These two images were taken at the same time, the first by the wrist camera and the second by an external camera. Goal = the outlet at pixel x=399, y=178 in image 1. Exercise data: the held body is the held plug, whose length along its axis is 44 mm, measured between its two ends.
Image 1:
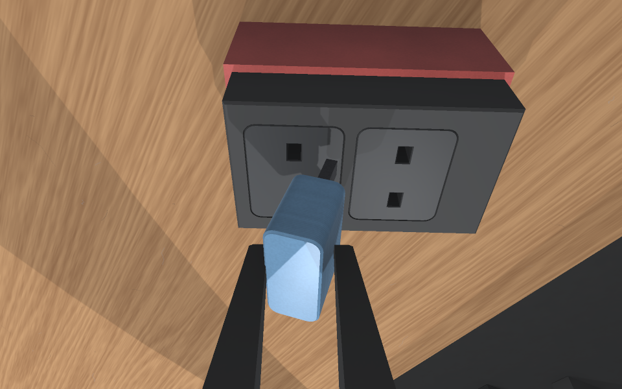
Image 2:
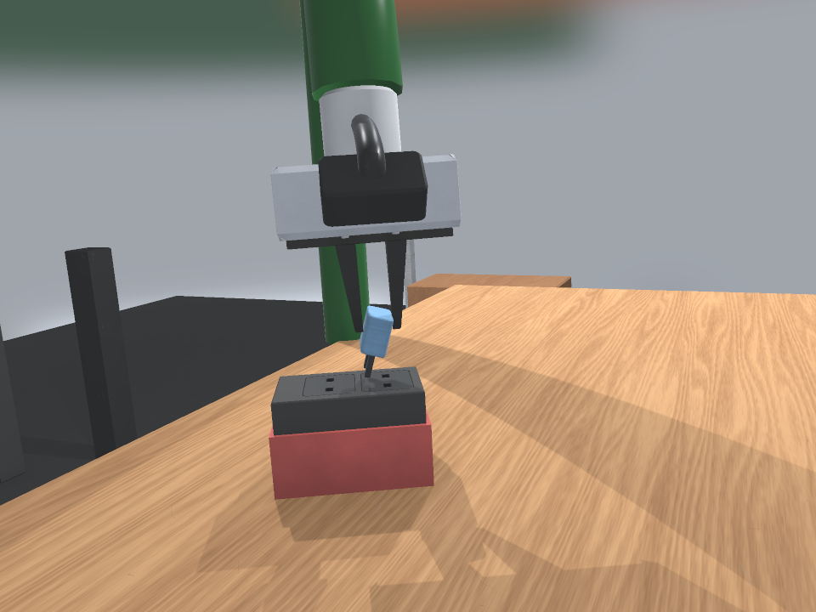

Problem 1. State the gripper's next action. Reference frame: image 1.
Tilt the held plug's back end 16 degrees right and 3 degrees to the far side, pivoting on its leading end. Shift the held plug 26 mm right and 5 mm to the far side. Then push it straight in.

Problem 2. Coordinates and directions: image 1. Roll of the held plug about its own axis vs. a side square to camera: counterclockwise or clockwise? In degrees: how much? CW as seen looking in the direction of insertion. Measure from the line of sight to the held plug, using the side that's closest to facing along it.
14 degrees counterclockwise
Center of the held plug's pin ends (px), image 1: [330, 189]
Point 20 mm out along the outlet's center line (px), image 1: [407, 215]
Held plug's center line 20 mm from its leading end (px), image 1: [314, 226]
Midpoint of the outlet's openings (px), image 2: [329, 384]
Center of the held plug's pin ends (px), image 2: [366, 371]
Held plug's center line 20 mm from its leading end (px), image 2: [372, 345]
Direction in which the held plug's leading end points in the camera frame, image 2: [-0.23, 0.96, 0.17]
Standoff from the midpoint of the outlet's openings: 7 mm
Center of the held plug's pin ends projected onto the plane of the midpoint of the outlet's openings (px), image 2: [367, 381]
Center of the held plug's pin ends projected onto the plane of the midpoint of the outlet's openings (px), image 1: [329, 177]
